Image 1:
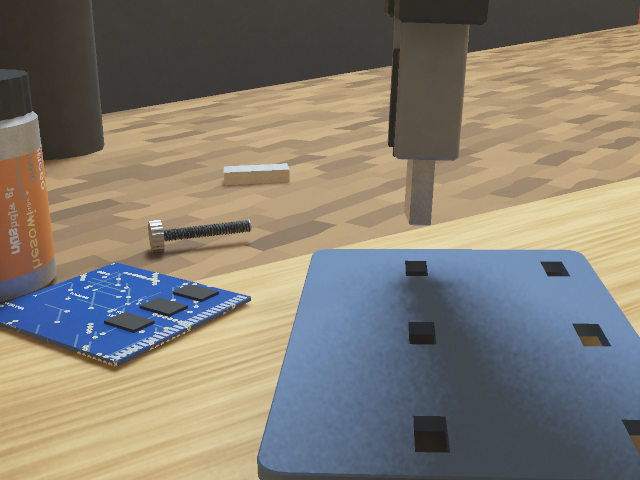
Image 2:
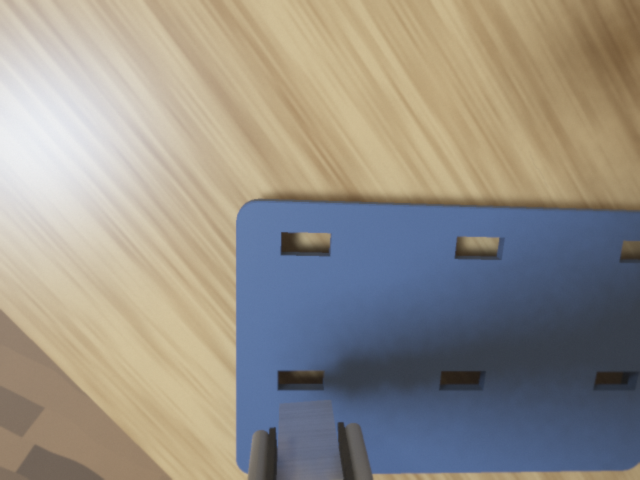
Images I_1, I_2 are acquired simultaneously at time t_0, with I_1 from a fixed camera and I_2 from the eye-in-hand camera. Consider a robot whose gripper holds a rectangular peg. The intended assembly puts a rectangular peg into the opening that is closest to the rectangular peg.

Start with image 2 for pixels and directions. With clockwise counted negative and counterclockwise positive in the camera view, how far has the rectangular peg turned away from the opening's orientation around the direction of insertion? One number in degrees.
+5°
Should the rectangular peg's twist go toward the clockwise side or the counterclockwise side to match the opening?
clockwise
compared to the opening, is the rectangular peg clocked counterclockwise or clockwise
counterclockwise
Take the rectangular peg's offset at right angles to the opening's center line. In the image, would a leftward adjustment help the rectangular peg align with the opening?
Yes
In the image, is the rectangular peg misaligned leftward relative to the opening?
No
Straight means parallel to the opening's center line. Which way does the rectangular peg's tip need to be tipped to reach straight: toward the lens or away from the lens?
Toward the lens, by 3°.
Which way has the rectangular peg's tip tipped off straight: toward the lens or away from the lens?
Away from the lens, by 3°.
